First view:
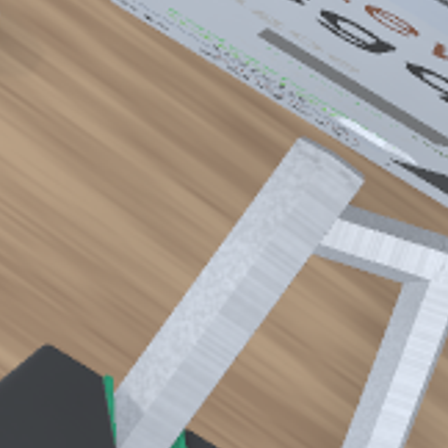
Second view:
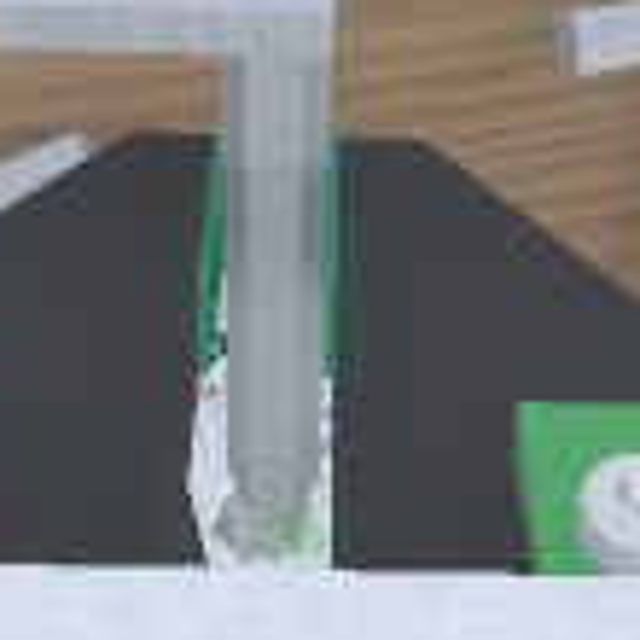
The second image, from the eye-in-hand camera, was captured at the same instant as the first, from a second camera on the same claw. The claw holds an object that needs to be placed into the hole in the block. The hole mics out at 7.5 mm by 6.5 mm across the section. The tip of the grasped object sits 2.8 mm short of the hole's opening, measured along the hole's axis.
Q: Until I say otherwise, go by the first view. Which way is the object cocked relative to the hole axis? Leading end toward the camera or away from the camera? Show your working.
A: If it were straight, the object would be seen about 88° from end-on
It's seen about 83° from end-on
Its tail end leans 88 - 83 = 5° toward the camera, so its leading end points away from the camera
So: Away
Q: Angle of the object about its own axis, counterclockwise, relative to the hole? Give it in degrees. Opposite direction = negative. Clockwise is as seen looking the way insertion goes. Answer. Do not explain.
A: -16
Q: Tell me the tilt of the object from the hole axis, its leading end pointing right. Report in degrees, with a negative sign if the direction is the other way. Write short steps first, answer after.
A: Leading end at (333, 157)
20 mm back along its center line: (183, 364)
If it were straight, that would be at (195, 367)
The difference has a component of 11.1 px left
At about 12.8 px/mm, that's 11.1 / 12.8 = 0.9 mm
Its tail end leans asin(0.9 / 20) = 3° that way, so its leading end points right
So: 3
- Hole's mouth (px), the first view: (370, 136)
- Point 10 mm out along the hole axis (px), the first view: (298, 245)
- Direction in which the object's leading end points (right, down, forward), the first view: [0.58, -0.82, -0.06]
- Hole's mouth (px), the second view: (260, 513)
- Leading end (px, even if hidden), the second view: (273, 479)
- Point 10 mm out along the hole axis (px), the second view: (249, 424)
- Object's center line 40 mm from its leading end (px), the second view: (275, 85)
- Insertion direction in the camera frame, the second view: [0.05, 0.83, 0.56]
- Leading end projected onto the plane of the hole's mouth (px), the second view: (276, 504)
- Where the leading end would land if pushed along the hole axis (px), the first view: (354, 126)
